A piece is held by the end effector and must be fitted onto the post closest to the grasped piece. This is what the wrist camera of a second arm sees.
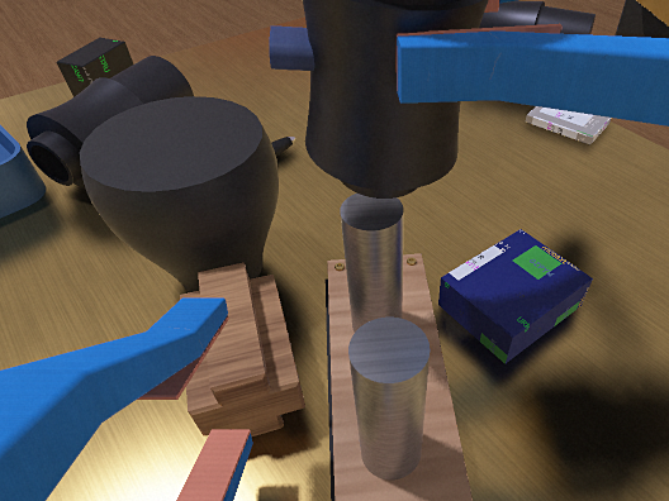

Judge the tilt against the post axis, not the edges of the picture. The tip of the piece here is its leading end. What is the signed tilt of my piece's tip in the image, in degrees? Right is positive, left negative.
-5°
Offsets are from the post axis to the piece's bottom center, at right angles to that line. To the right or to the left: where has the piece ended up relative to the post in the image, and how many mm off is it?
To the right, 3 mm
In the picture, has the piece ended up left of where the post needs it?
No
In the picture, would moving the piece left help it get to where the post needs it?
Yes
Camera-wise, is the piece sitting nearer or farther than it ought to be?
farther
